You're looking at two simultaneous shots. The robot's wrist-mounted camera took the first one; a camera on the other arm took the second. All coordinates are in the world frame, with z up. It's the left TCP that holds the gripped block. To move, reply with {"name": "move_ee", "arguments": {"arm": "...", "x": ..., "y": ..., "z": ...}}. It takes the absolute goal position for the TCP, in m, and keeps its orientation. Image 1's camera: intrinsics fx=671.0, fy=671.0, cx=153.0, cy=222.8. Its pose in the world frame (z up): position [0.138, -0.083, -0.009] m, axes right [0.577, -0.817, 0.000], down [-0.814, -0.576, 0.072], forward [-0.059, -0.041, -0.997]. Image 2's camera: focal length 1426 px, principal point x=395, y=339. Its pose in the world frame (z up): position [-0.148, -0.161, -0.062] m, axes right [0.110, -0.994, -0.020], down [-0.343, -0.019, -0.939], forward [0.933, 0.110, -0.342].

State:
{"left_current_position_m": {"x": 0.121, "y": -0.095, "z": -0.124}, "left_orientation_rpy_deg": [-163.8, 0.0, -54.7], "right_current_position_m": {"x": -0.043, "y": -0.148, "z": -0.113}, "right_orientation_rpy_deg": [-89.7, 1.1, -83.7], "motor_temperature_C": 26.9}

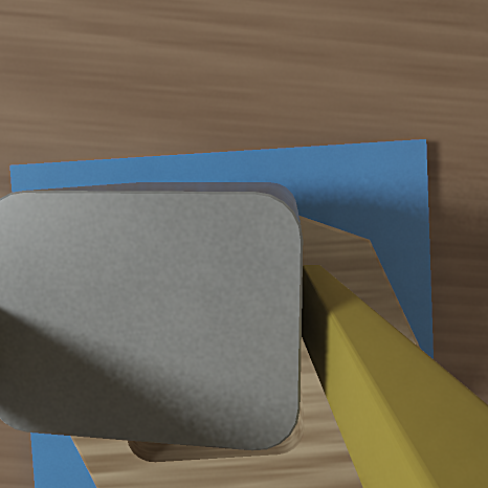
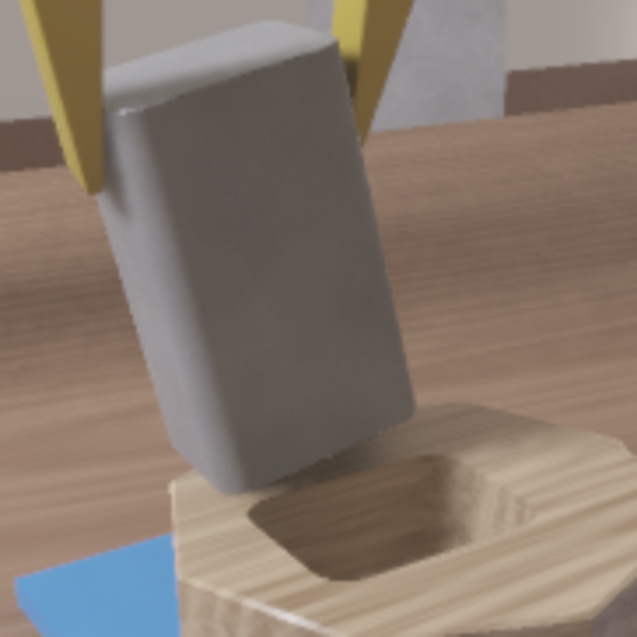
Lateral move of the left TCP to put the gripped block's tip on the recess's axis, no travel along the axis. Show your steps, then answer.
Now at {"x": 0.121, "y": -0.095, "z": -0.124}
Move by {"x": -0.030, "y": -0.024, "z": 0.000}
x: 0.121 - 0.030 = 0.091
y: -0.095 - 0.024 = -0.119
z: -0.124 + 0.000 = -0.124
Answer: {"name": "move_ee", "arguments": {"arm": "left", "x": 0.091, "y": -0.119, "z": -0.124}}
